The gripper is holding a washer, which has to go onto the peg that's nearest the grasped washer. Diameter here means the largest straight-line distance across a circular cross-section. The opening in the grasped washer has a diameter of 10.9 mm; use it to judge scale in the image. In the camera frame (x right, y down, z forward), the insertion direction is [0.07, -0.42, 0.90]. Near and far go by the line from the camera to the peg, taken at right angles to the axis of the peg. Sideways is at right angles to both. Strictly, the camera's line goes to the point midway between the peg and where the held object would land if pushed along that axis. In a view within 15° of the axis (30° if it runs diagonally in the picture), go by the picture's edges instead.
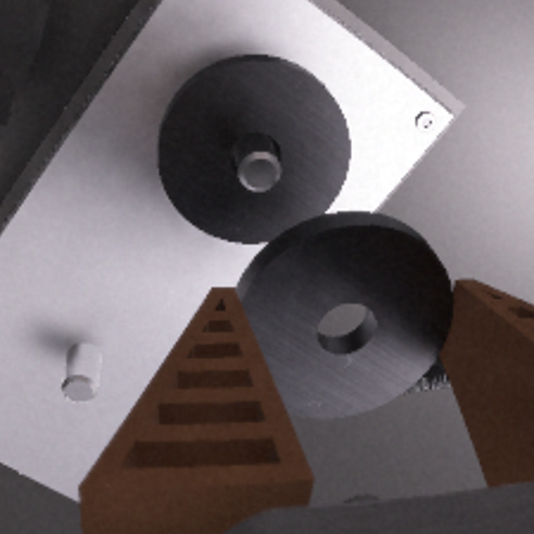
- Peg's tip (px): (260, 173)
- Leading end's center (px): (338, 311)
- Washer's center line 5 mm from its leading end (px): (345, 326)
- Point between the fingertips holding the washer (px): (343, 322)
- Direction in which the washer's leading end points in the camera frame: [0.01, -0.42, 0.91]
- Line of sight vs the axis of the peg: 23°
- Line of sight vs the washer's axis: 36°
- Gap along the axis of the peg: 2.28 cm
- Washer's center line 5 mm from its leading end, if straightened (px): (343, 327)
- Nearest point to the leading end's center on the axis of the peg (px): (274, 225)
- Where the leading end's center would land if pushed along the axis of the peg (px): (318, 252)

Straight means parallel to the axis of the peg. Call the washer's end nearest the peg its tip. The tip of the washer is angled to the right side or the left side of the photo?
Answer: It is angled to the left side.

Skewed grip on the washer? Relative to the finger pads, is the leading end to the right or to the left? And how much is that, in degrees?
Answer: 0°

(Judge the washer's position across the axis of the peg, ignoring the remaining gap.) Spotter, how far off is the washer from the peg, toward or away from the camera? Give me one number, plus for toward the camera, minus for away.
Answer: -21.0 mm

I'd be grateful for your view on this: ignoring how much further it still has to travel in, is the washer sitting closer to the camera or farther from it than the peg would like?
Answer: farther
